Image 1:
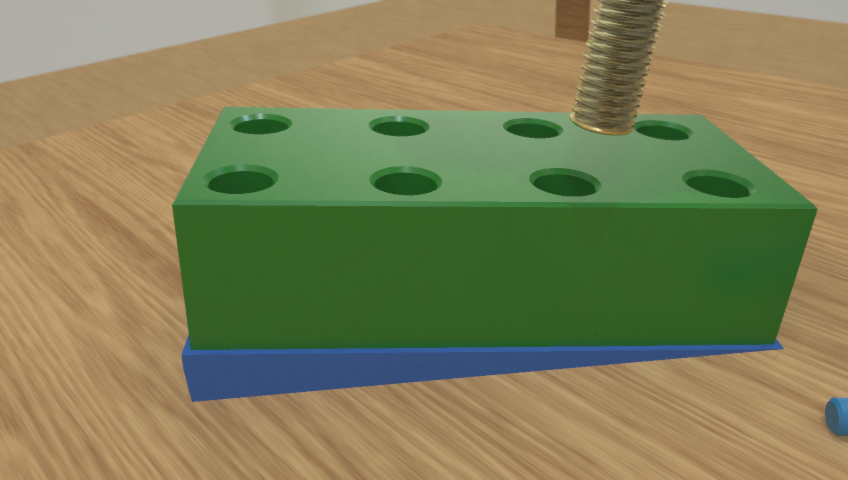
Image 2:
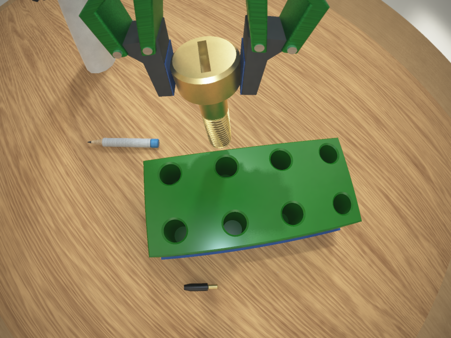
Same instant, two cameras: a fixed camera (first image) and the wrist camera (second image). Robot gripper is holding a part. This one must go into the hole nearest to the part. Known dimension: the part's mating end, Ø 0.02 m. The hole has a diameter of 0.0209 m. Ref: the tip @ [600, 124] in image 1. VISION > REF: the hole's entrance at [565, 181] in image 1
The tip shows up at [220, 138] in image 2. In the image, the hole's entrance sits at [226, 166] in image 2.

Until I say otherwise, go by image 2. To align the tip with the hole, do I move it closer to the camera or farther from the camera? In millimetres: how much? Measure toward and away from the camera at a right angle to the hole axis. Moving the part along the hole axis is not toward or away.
15.4 mm closer

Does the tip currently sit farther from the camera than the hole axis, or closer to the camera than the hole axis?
Farther

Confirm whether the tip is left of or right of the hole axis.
Left

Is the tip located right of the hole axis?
No
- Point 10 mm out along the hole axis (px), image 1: [569, 153]
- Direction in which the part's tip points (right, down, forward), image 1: [-0.13, 0.88, 0.47]
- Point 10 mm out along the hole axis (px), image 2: [226, 162]
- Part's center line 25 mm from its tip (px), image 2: [217, 123]
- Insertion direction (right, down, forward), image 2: [-0.01, 0.34, 0.94]
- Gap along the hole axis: 25.9 mm
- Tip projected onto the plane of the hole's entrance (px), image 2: [220, 151]
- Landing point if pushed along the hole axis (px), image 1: [588, 202]

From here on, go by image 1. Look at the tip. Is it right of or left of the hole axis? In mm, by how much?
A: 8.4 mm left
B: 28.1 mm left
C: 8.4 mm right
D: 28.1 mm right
C

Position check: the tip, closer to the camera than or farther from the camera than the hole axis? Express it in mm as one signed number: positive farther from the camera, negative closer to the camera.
-14.3

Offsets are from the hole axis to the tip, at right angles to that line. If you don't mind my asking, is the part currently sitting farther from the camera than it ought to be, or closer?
closer

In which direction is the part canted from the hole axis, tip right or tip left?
Left

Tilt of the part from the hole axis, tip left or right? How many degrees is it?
5° left
